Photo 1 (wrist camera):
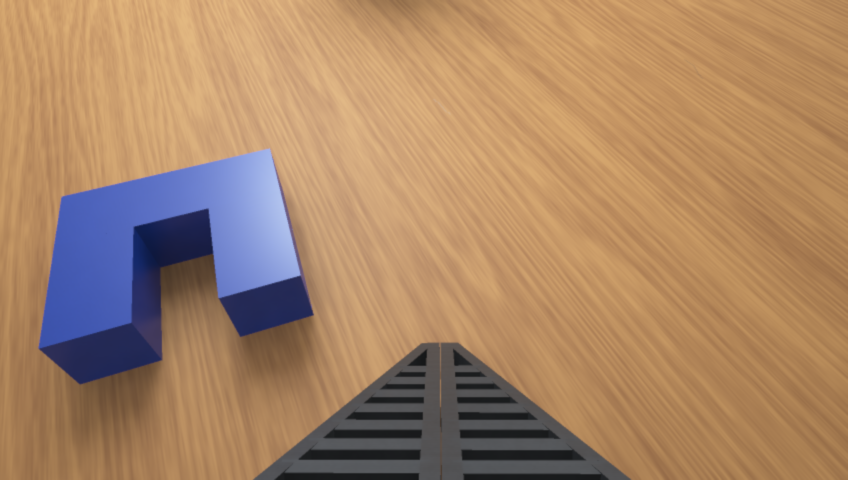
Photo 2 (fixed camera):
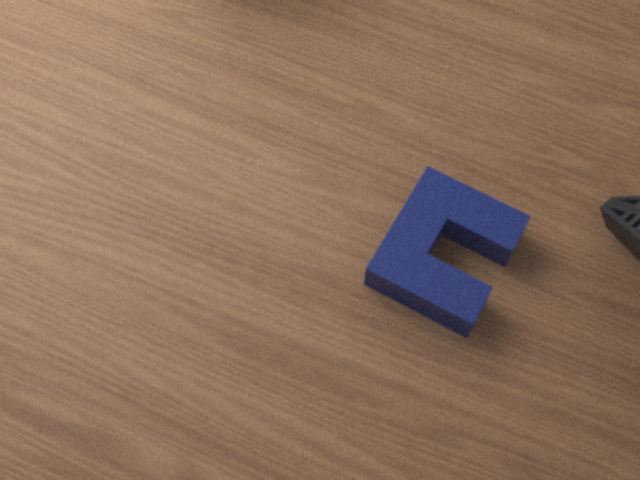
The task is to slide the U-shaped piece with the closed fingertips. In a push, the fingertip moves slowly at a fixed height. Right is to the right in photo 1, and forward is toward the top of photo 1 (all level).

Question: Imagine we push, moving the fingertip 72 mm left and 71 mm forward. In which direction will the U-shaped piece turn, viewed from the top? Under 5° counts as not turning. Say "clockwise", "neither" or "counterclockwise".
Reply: counterclockwise
